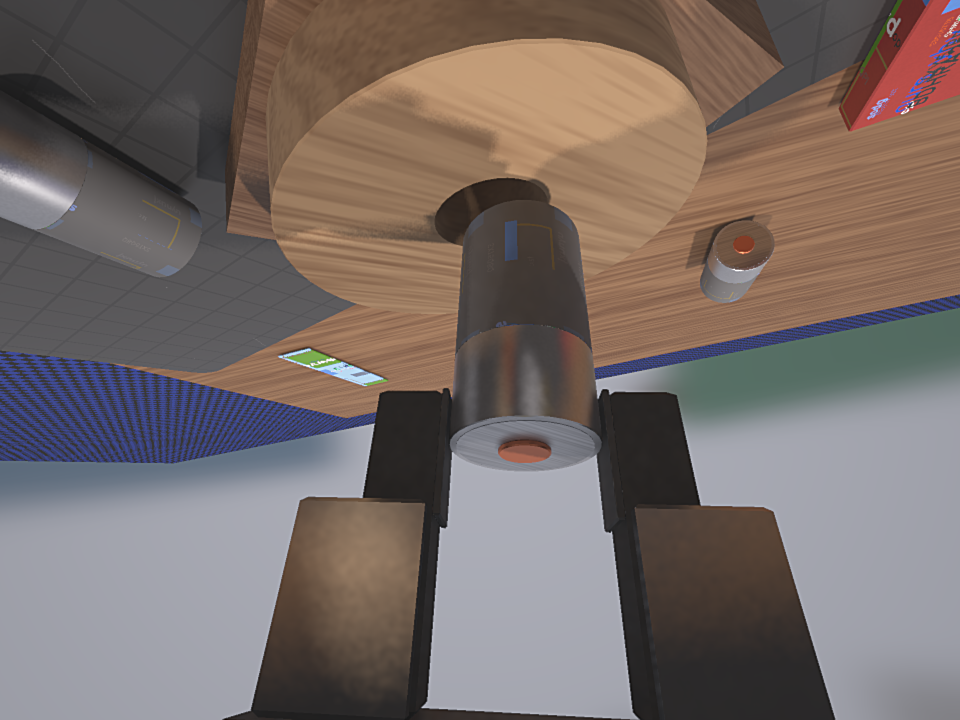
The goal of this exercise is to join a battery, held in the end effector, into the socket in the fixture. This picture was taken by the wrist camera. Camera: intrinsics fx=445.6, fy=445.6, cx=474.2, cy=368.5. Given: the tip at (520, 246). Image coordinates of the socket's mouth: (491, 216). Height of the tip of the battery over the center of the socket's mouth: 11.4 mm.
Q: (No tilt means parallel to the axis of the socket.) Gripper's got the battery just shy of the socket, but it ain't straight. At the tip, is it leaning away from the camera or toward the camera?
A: Away

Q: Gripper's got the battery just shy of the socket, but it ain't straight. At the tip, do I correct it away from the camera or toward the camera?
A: Toward

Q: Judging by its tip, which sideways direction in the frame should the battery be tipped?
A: Left
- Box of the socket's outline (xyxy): [434, 177, 547, 247]
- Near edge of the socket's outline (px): (482, 180)
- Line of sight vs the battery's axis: 44 deg
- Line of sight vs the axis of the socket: 57 deg
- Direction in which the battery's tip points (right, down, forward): [0.04, -0.86, 0.51]
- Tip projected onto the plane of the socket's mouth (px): (513, 212)
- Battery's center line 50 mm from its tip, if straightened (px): (556, 418)
